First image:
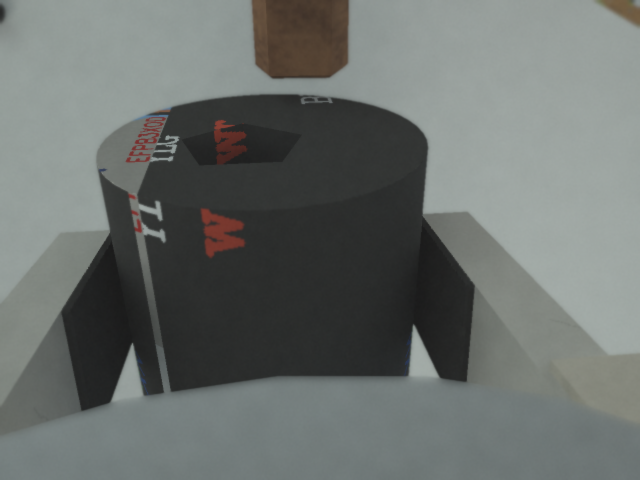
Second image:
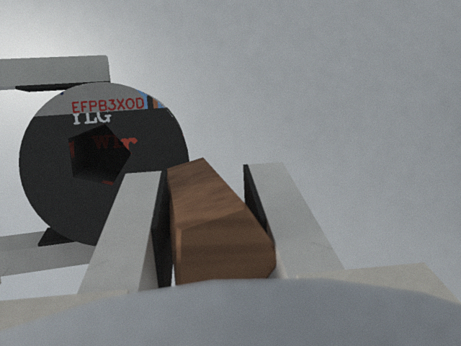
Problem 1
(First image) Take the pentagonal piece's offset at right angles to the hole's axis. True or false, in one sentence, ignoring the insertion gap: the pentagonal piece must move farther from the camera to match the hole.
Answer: False, it must not move farther from the camera.
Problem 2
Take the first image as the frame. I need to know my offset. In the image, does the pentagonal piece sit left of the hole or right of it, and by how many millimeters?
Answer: Right of it, 11.2 mm
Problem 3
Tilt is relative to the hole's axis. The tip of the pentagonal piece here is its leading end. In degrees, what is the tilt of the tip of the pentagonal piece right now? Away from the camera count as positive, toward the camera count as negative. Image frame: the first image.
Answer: -2°
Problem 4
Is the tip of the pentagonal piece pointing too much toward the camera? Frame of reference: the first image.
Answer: Yes
